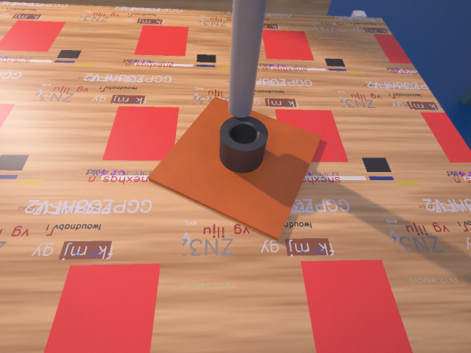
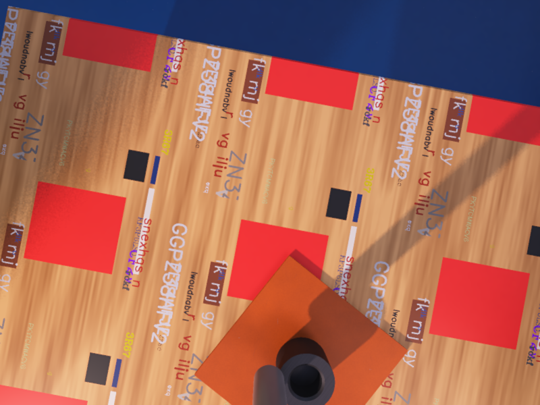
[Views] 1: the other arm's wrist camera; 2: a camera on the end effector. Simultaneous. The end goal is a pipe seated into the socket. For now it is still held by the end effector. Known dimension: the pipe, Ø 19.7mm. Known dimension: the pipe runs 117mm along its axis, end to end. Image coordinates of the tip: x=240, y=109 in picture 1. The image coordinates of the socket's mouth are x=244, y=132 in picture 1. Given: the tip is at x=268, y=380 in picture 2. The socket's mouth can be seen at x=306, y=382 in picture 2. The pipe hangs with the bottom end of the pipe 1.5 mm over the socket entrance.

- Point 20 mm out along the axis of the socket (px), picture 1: x=246, y=112
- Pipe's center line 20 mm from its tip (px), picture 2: x=269, y=397
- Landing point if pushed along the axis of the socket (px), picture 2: x=268, y=378
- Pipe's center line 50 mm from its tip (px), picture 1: x=245, y=52
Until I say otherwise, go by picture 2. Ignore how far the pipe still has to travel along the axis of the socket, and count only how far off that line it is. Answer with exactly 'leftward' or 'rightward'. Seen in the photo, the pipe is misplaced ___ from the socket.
leftward
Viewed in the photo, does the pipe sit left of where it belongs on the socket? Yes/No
Yes
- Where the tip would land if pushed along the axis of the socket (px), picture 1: x=239, y=110
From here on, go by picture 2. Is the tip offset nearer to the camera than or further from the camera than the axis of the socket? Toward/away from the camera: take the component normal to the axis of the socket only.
Nearer
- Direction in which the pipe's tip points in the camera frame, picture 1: [-0.06, 0.57, 0.82]
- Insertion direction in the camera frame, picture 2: [-0.01, 0.00, 1.00]
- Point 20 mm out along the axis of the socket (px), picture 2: x=310, y=399
